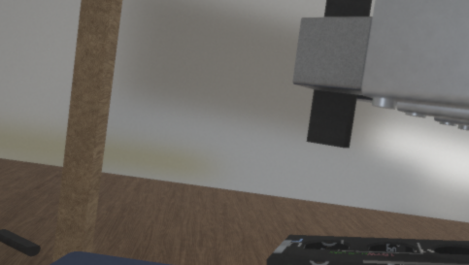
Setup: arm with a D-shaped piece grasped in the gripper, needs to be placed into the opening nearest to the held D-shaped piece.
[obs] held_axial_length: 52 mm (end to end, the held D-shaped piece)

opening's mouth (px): [326, 245]
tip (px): [328, 144]
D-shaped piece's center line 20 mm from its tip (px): [339, 69]

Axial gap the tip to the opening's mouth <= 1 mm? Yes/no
no
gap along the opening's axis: 28 mm
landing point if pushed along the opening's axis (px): [326, 245]
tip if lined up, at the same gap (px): [328, 144]

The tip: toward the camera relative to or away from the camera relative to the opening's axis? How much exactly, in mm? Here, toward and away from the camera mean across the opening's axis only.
0 mm

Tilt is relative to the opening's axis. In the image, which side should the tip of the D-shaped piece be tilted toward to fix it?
Right
